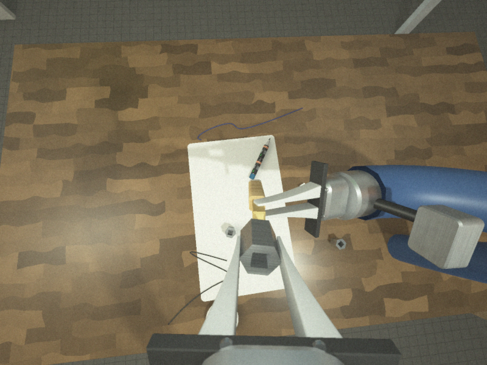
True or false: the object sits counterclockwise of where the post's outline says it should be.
False.
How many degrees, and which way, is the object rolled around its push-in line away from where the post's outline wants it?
7° clockwise.
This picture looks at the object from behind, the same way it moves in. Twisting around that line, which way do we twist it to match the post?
Counterclockwise.
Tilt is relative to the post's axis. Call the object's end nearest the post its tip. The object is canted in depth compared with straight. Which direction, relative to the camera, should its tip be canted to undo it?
Away from the camera
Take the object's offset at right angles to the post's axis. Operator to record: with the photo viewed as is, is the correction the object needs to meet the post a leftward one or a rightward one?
Rightward
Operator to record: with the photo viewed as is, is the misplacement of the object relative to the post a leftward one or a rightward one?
Leftward
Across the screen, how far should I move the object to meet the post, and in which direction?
2.7 mm to the right
